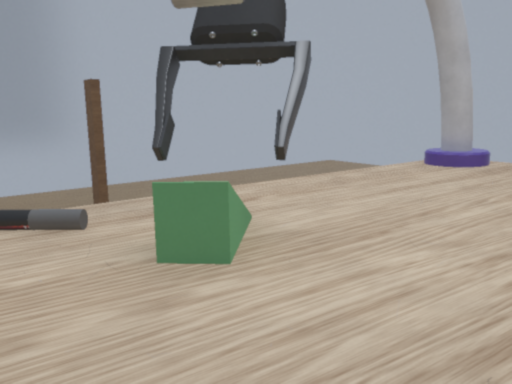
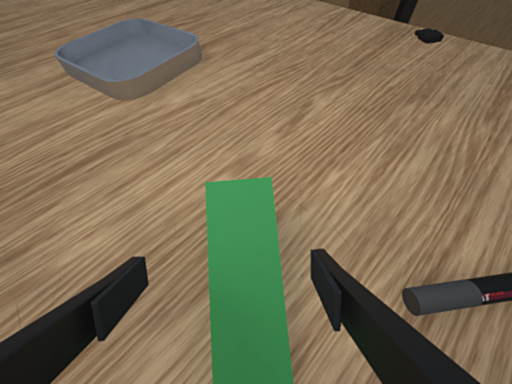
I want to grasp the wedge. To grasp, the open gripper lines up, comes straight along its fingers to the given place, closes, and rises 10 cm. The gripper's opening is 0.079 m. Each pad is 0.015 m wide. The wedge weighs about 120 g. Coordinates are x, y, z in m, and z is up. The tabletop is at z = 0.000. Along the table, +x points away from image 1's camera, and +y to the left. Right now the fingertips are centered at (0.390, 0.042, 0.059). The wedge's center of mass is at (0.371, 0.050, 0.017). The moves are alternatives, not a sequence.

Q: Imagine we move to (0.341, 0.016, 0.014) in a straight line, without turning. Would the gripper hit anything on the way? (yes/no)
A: yes

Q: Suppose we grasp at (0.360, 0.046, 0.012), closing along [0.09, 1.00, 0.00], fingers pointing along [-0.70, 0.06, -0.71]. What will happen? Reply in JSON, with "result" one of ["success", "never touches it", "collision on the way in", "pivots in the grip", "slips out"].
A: {"result": "success"}

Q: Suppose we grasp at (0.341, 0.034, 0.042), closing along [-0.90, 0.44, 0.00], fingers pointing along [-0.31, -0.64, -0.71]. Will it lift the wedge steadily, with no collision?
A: No.

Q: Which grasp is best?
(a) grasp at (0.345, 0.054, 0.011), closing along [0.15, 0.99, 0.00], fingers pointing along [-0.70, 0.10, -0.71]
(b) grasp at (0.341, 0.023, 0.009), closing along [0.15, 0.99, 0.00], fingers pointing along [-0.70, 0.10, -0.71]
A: (a)

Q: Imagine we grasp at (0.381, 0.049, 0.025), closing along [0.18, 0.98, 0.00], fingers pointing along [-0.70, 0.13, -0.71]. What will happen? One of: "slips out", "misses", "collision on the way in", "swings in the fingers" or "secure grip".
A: secure grip

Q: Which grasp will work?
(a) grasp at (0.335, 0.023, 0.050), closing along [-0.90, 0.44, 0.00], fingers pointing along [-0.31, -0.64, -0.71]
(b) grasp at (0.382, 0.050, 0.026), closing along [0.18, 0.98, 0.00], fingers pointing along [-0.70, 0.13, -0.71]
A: (b)
